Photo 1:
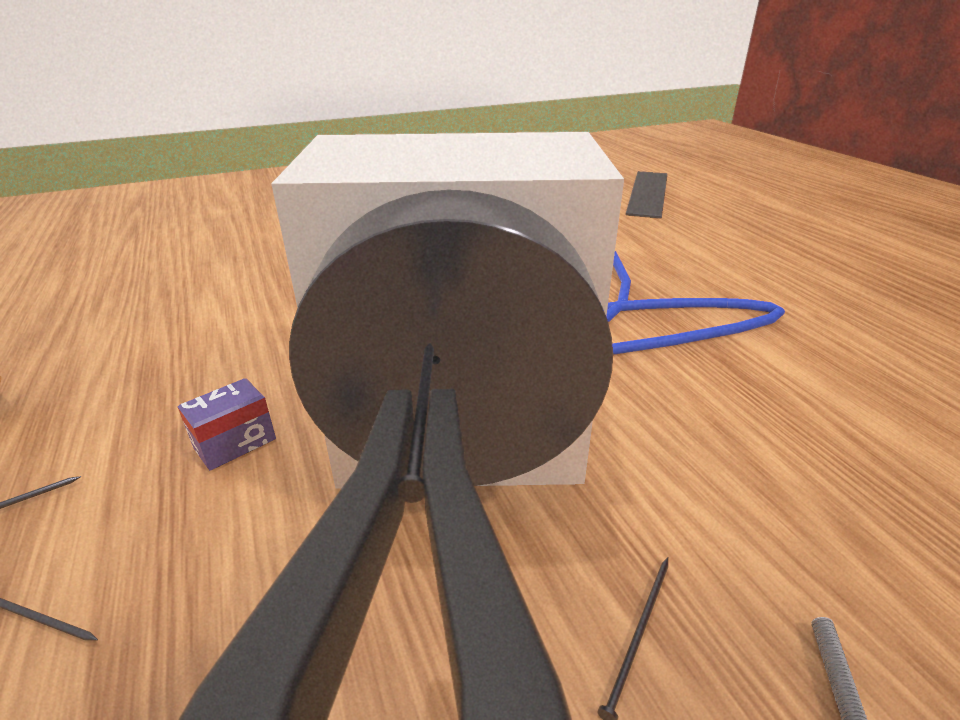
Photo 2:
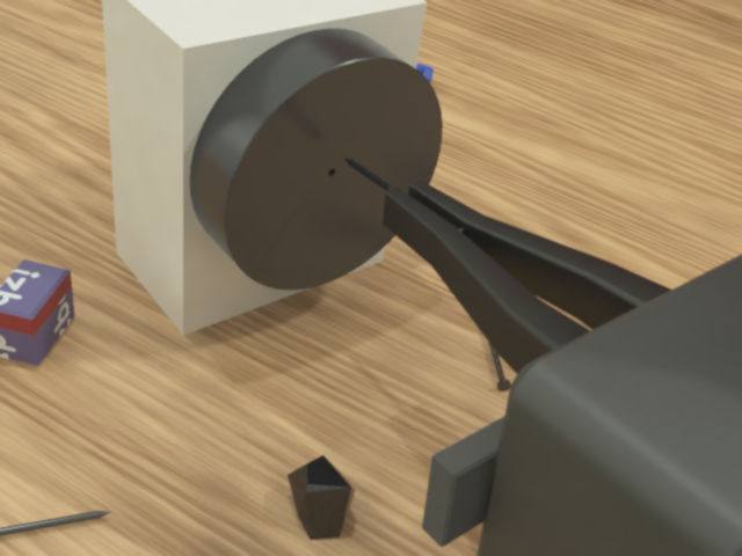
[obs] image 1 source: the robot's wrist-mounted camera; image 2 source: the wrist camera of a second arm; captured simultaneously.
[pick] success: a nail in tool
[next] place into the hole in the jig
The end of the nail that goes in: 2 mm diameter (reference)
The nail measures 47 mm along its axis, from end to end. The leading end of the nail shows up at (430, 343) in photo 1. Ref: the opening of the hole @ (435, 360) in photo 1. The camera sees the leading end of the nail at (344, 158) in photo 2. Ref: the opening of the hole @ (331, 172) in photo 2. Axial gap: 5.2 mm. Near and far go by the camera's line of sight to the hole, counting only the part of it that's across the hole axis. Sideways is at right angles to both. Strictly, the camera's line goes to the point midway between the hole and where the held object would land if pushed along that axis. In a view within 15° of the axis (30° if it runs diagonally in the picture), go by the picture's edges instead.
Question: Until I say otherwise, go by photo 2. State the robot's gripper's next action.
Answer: Tilt the nail's rear end 4° down in the image and 4° away from the camera, pivoting on its tip. Move the nail 5.3 mm down in the image and 5.8 mm away from the camera. Then guide it straight in.
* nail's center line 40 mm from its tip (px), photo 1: (415, 458)
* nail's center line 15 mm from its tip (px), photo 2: (378, 181)
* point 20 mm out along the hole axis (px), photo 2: (374, 209)
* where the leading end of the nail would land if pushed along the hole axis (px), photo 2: (333, 148)
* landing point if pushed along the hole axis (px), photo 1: (431, 330)
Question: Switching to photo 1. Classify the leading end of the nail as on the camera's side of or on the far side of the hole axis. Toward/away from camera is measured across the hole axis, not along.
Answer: camera's side
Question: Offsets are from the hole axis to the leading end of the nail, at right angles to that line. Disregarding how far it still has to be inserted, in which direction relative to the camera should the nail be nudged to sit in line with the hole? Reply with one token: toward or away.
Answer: away
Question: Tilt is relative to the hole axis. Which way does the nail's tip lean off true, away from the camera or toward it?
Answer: Away
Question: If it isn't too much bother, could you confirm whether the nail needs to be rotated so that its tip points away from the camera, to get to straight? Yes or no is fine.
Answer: No
